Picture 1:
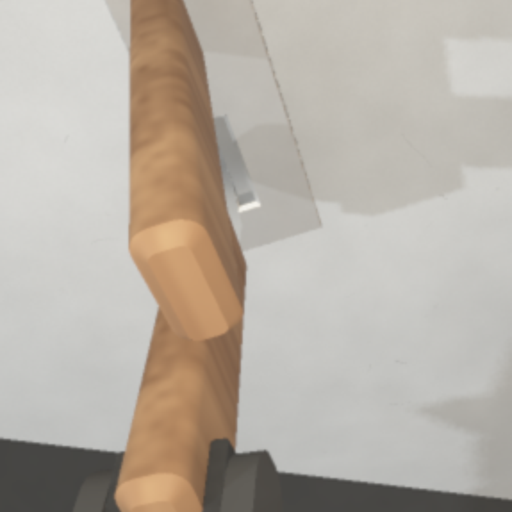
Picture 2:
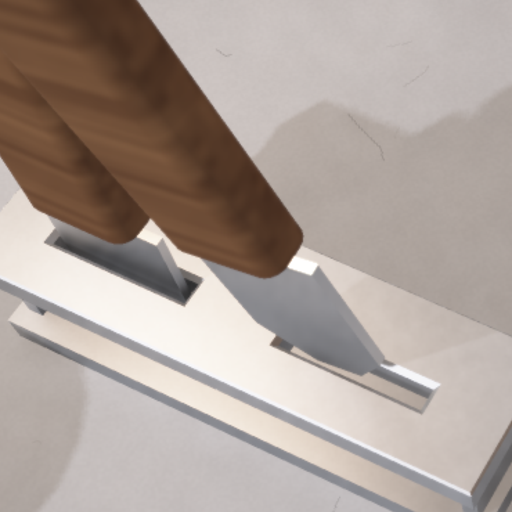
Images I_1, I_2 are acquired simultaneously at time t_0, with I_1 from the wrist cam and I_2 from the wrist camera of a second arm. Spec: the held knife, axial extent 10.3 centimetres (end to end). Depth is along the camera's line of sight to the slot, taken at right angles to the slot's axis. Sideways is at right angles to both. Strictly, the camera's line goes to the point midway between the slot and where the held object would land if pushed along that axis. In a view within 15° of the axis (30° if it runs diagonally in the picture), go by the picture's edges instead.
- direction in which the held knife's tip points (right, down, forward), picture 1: [-0.05, -0.48, 0.87]
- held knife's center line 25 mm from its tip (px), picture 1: x=217, y=218
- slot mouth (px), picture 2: x=354, y=364
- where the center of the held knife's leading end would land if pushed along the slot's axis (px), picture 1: x=224, y=163
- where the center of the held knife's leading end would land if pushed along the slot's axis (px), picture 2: x=341, y=369
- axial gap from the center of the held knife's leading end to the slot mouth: 1.1 mm

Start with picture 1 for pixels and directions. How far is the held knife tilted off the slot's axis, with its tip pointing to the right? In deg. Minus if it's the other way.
+7
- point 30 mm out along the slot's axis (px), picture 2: x=318, y=254

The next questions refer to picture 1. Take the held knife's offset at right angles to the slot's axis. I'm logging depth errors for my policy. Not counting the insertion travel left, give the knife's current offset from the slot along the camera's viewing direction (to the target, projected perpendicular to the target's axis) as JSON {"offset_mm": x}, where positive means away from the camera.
{"offset_mm": -1.0}

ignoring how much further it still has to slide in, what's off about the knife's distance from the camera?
it's too close

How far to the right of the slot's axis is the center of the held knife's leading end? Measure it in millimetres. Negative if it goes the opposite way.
-1.8

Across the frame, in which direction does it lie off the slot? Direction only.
left
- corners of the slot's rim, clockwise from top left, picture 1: x=206, y=124, x=223, y=118, x=256, y=203, x=240, y=208
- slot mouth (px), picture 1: x=232, y=165
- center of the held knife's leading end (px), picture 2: x=340, y=366

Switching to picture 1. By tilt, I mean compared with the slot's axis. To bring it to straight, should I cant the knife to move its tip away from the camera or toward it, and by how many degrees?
Tip toward the camera, 11°

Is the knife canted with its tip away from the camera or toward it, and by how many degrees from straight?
Tip away from the camera, 11°
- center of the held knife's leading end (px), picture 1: x=224, y=166
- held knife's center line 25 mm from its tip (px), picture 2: x=268, y=275

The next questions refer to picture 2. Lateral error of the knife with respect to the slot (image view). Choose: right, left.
Left
